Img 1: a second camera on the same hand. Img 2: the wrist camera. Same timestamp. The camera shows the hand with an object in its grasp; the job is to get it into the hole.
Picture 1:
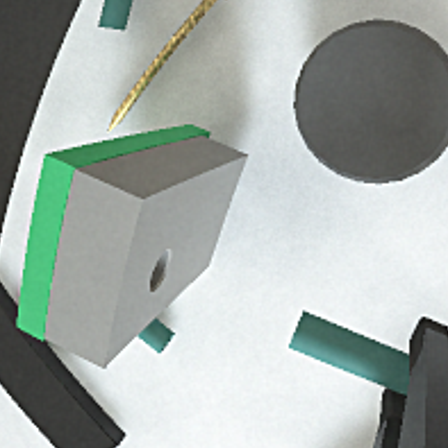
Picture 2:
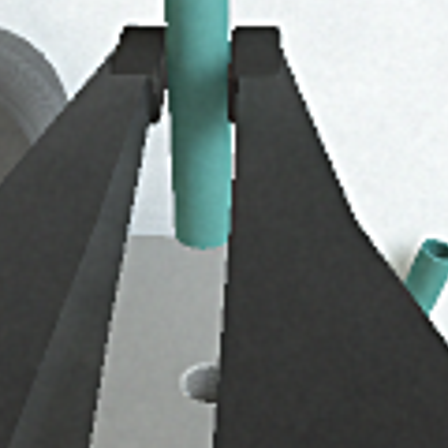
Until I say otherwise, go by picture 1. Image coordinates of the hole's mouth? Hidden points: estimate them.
(160, 270)
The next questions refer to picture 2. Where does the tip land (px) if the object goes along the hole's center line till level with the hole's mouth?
(209, 381)
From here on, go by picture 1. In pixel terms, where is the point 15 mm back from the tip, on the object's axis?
(351, 352)
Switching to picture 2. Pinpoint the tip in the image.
(203, 232)
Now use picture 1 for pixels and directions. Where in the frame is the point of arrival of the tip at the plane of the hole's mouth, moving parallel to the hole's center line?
(161, 269)
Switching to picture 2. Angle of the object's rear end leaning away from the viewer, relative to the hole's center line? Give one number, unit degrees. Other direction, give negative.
0
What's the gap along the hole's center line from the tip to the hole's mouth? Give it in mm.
37.9 mm
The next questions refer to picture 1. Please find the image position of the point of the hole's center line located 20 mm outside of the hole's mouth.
(230, 301)
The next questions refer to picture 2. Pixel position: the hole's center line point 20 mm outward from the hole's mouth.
(207, 308)
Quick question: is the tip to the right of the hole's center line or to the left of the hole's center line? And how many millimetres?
0.2 mm left
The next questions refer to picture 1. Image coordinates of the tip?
(295, 328)
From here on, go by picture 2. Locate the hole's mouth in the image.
(210, 382)
